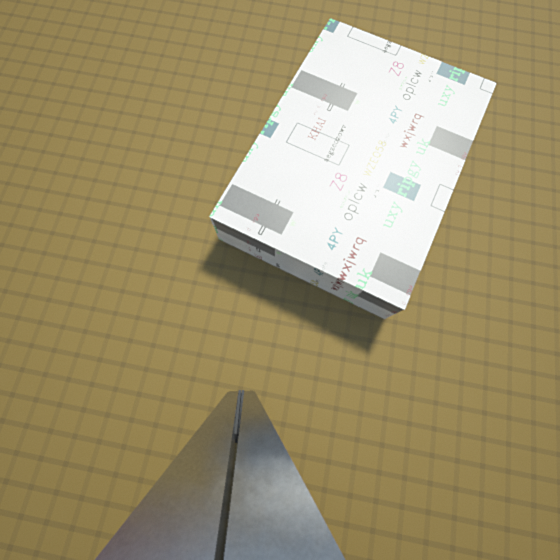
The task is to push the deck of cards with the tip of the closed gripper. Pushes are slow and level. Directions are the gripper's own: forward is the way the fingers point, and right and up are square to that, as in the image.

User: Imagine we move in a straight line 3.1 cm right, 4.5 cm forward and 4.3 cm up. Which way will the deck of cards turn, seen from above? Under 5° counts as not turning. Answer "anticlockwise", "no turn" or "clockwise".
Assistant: no turn

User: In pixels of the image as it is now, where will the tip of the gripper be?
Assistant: [330, 210]

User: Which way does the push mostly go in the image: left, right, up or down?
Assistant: up

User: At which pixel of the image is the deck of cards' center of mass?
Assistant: [356, 161]

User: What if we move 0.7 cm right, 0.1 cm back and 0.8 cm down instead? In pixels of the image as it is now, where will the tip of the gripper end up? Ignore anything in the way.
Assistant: [263, 414]
